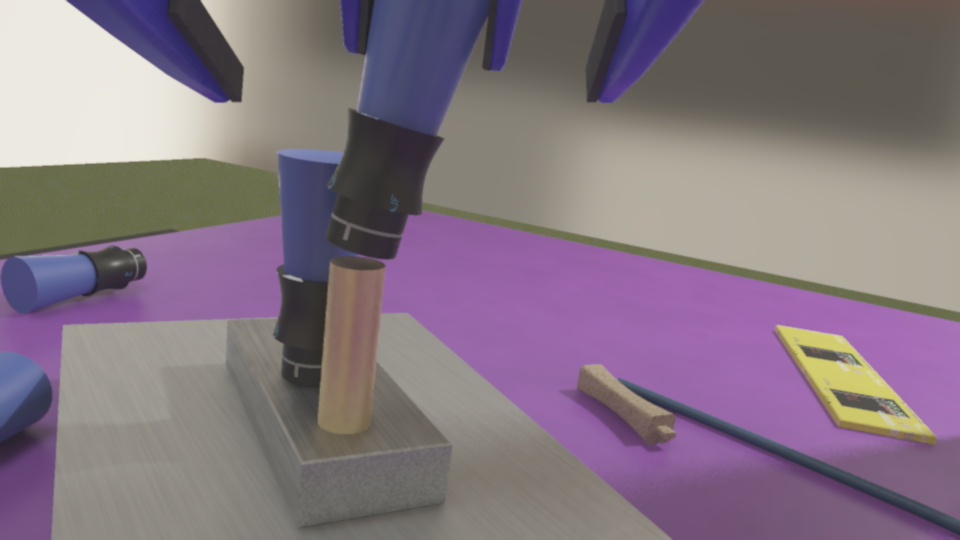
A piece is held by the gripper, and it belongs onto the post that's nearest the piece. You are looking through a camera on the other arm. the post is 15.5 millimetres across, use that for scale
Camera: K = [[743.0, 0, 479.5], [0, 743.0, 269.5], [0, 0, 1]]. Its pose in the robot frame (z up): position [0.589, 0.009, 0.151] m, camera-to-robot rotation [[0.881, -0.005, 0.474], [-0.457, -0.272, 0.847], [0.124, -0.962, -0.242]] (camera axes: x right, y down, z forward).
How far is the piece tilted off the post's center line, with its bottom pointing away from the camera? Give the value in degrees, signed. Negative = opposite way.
-1.4
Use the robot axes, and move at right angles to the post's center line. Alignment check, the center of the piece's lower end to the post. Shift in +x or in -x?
-x
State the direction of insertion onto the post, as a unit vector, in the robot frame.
[0.00, 0.00, -1.00]
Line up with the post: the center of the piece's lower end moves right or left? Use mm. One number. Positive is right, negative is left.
-0.4
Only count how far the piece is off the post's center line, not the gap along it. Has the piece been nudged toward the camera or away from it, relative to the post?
Away from it
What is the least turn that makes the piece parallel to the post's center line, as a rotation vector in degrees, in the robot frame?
[-2, -11, 0]
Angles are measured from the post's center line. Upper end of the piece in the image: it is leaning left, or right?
right
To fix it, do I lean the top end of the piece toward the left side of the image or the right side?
Left side
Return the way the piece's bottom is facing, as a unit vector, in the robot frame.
[-0.19, 0.04, -0.98]
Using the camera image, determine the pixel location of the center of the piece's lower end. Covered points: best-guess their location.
[360, 247]
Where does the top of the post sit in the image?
[358, 263]
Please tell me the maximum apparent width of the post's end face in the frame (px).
55 px
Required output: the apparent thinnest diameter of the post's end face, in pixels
14 px
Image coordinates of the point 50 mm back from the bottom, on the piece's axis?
[411, 73]
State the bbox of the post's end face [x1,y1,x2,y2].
[330, 256, 385, 270]
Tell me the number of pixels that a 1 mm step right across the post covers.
3.6
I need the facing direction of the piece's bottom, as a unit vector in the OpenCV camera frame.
[-0.30, 0.93, 0.18]
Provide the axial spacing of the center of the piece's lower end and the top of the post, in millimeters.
4.0 mm
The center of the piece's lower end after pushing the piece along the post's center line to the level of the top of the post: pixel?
[359, 261]
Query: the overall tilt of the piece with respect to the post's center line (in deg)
10.9°
